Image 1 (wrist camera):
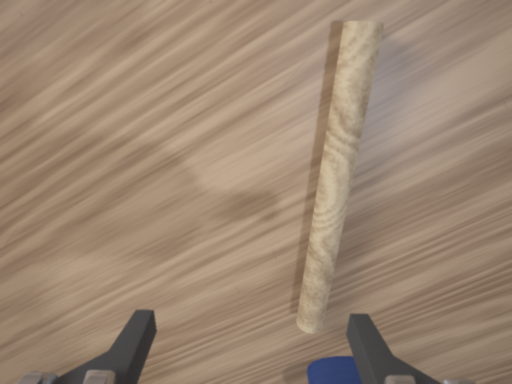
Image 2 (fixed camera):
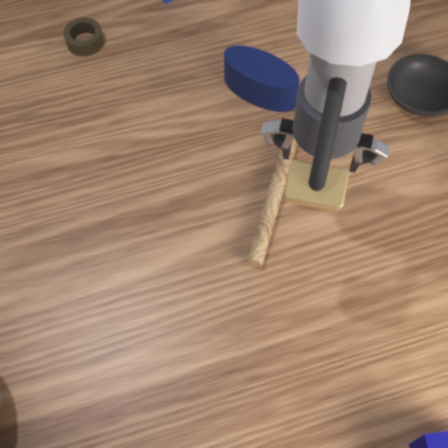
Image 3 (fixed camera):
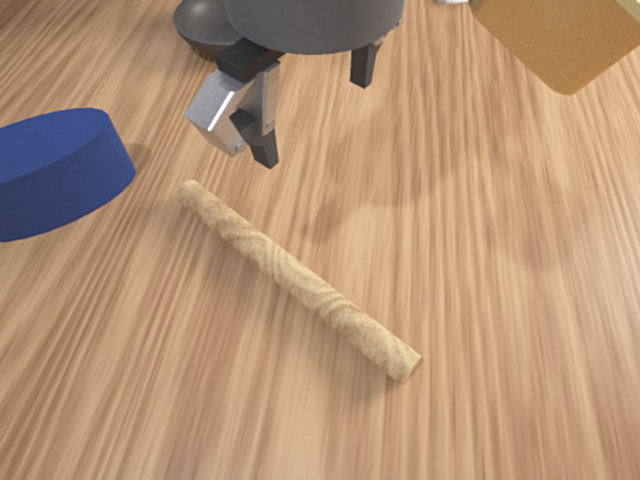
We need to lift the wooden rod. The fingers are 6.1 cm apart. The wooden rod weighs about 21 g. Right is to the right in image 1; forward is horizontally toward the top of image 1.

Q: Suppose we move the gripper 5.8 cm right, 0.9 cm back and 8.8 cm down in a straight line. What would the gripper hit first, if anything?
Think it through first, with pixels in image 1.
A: Path of the gripper's tip: (251, 322) to (351, 217)
Height above the table: 8.0 cm to -0.8 cm
After 9.7 cm, a finger hits the table at (409, 230).
Answer: The table
